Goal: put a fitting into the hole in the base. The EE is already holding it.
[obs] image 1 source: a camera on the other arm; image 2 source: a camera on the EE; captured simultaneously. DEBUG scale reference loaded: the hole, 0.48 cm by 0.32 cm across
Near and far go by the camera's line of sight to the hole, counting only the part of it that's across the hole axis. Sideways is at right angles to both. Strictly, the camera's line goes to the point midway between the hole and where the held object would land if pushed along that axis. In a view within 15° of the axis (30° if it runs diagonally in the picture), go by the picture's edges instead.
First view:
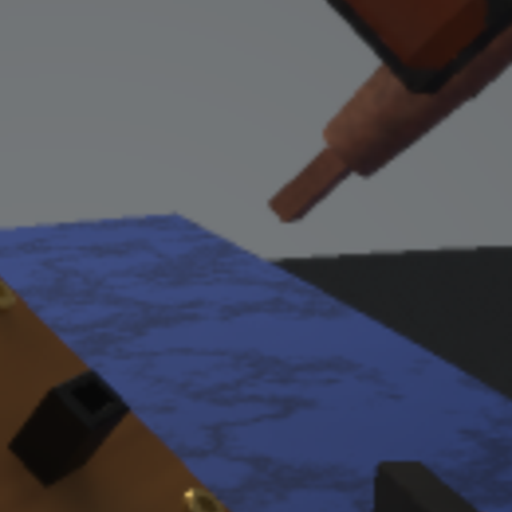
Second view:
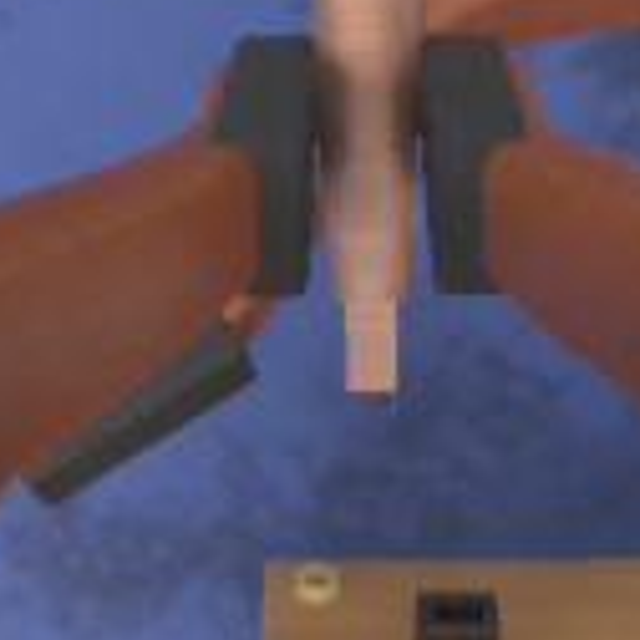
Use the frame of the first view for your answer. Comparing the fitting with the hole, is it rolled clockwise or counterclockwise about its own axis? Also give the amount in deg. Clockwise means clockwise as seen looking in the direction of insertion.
Unclear from this view: probably between 8° clockwise and 21° counterclockwise. A closer look or another angle would help.

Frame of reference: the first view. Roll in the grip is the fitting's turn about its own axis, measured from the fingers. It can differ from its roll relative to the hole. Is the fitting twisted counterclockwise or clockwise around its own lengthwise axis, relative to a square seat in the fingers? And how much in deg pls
Can't tell exactly from this view: probably between 11° clockwise and 17° counterclockwise. A closer look or another angle would help.

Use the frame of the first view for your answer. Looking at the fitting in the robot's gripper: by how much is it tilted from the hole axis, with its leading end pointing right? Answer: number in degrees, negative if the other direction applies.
-7

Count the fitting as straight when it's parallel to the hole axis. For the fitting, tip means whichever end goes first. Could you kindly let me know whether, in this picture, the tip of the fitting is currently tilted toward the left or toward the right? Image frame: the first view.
The tip is tilted toward the left.

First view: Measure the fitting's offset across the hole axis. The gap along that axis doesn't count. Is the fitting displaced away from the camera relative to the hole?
Yes

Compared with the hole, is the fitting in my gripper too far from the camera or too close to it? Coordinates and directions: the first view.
It's too far from the camera.

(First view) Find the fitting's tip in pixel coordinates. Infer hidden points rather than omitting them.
(283,212)

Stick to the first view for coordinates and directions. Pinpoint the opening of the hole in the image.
(93,396)

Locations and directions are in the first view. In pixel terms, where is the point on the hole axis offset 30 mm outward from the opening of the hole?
(267,174)

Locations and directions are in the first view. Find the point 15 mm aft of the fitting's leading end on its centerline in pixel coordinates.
(393,110)

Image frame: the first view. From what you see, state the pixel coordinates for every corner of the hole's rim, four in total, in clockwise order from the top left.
(70,391), (95,379), (116,400), (92,413)

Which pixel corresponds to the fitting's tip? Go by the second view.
(371,383)

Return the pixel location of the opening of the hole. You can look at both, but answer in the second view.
(458,610)

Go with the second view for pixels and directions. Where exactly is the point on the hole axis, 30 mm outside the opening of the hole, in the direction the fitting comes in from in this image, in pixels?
(479,343)

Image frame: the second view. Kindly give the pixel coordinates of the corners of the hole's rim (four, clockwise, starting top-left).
(432,599), (481,599), (484,621), (434,621)

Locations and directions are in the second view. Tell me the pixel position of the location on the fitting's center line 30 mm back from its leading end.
(368,52)

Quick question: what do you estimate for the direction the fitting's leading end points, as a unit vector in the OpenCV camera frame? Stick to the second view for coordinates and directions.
[0.01, 0.96, 0.27]

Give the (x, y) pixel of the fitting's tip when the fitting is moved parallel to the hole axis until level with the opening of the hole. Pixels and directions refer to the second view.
(362,602)

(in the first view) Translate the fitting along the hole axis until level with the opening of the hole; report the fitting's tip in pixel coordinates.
(145,381)
